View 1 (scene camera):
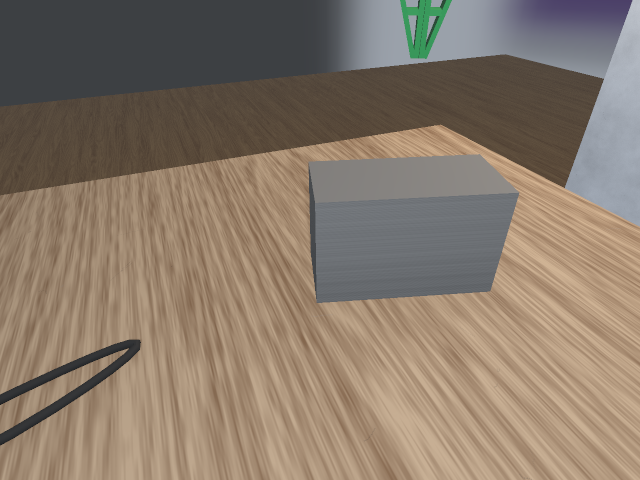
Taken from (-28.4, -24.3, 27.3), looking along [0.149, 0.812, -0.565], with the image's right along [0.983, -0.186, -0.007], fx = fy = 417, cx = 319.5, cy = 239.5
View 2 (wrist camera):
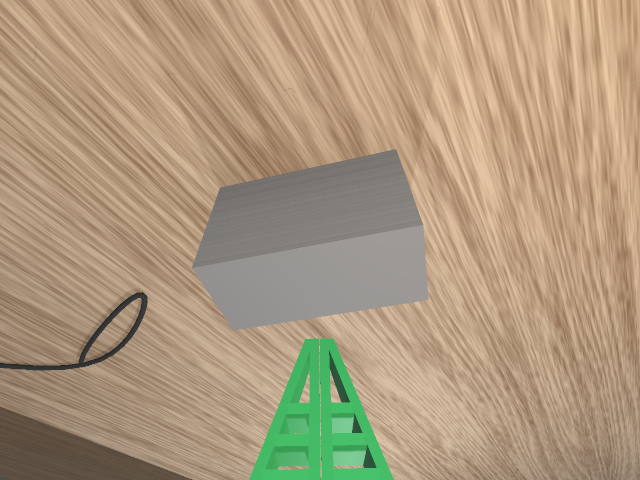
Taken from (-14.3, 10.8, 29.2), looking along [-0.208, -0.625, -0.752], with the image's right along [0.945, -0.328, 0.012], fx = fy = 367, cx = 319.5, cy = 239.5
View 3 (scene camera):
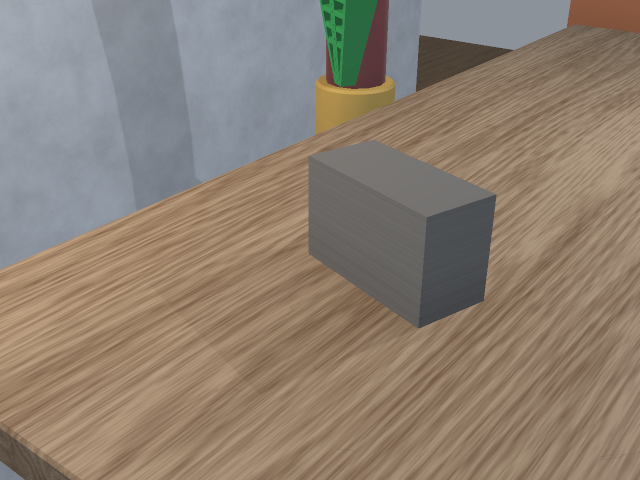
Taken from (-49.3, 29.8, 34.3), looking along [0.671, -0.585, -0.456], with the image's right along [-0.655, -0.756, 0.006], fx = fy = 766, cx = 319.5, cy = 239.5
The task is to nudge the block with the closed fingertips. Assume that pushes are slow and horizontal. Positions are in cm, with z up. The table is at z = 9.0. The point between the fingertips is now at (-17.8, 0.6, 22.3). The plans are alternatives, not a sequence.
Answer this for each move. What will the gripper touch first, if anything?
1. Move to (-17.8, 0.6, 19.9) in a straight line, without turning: Nothing
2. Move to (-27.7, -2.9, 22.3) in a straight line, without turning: Nothing
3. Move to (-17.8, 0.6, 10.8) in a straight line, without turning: The block
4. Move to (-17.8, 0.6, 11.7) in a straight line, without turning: The block
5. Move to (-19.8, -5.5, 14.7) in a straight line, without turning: The block
